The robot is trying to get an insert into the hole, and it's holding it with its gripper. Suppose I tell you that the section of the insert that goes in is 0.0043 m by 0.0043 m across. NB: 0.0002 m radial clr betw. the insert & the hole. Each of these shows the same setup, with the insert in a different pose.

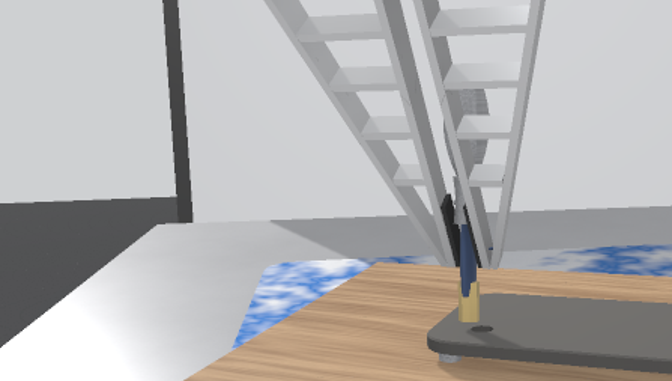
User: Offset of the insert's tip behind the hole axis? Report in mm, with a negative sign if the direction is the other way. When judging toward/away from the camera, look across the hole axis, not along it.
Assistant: 0.9
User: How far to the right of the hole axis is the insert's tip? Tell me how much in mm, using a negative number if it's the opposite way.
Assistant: -2.8
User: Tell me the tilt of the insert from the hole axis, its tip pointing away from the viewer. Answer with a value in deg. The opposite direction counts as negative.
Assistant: -6
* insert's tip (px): (469, 320)

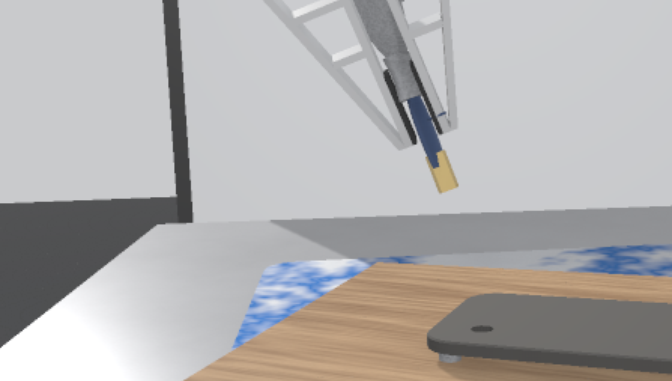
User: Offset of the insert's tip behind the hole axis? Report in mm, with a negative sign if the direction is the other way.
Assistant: 1.8
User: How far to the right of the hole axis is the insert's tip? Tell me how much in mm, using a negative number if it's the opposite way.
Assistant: -5.6
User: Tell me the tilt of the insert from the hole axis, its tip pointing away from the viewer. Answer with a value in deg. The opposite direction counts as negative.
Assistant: -8
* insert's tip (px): (449, 190)

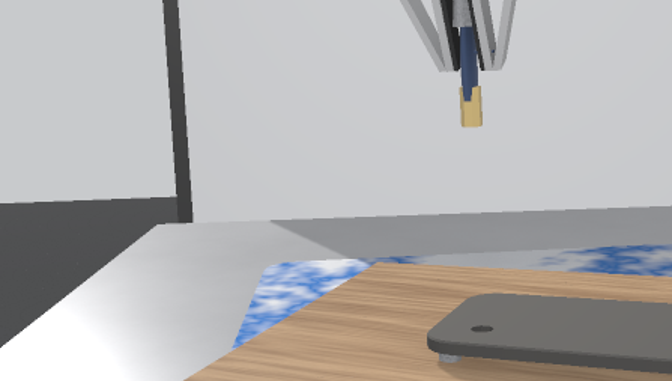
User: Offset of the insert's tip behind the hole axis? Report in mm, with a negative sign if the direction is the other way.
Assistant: 0.0
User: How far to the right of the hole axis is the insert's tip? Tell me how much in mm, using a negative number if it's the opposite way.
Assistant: 0.0
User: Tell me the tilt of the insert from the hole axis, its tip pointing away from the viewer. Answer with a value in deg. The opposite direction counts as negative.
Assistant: 0
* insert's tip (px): (472, 126)
